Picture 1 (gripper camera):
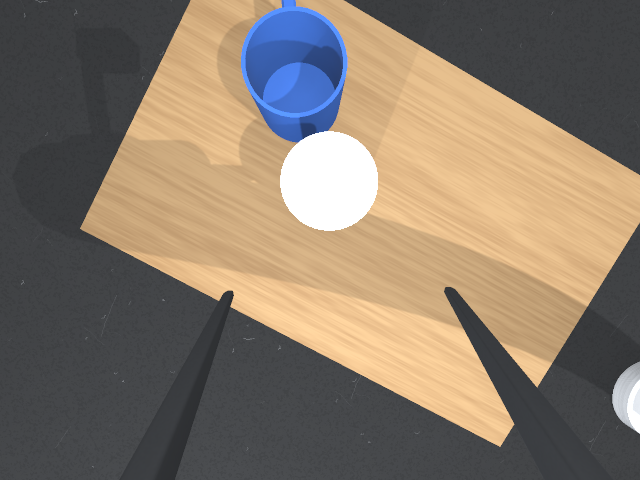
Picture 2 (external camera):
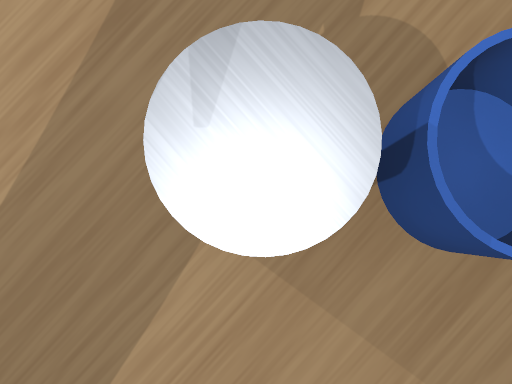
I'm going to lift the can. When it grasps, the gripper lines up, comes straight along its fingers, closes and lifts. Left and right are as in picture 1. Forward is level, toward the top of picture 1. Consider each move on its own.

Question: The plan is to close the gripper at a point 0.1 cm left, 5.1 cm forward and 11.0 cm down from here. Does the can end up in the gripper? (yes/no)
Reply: yes

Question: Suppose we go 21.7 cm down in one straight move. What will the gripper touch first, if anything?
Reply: The table

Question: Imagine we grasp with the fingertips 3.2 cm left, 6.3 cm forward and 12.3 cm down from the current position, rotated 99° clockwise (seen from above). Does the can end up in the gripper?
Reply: No.

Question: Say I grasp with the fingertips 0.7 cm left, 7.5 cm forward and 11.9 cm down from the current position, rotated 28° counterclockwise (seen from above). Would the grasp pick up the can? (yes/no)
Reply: yes

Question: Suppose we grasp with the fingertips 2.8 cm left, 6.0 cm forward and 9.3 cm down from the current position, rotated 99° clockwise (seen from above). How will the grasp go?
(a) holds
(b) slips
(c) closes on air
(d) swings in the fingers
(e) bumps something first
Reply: c

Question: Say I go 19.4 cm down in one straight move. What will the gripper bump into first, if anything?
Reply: Nothing

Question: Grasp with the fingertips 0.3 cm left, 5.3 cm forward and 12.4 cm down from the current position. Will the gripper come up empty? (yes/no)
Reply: no

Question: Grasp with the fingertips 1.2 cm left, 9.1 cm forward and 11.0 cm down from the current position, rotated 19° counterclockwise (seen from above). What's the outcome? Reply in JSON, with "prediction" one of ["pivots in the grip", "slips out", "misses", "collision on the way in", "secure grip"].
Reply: {"prediction": "slips out"}

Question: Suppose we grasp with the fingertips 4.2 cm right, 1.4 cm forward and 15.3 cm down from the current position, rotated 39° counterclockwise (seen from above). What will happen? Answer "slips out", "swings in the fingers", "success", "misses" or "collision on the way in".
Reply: misses

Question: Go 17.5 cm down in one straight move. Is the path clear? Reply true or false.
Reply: true

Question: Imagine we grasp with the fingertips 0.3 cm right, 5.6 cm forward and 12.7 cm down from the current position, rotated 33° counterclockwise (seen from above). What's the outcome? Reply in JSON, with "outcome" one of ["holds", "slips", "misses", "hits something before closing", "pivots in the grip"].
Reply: {"outcome": "holds"}

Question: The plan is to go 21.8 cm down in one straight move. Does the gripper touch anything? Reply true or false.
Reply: true
